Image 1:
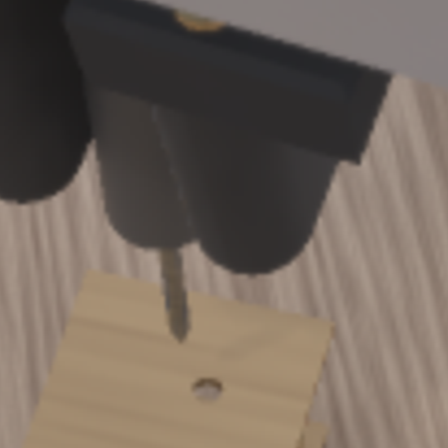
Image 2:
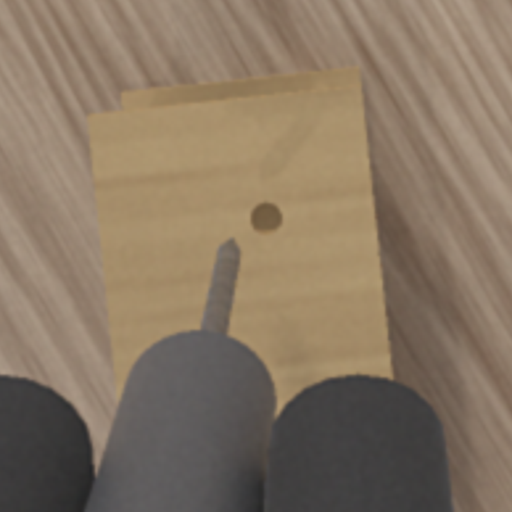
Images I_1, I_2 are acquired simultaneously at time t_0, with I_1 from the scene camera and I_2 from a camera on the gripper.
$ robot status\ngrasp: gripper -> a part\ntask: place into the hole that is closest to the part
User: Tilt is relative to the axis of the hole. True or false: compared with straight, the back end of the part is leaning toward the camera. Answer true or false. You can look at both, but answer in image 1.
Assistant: true
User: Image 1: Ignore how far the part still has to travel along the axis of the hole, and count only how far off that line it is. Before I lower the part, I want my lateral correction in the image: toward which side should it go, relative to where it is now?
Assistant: The right.
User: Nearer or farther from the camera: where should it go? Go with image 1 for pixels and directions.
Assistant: nearer
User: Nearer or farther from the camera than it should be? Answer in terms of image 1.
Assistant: farther
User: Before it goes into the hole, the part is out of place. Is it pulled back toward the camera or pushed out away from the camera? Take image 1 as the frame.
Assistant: Pushed out
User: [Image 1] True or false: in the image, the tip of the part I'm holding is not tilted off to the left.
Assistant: True
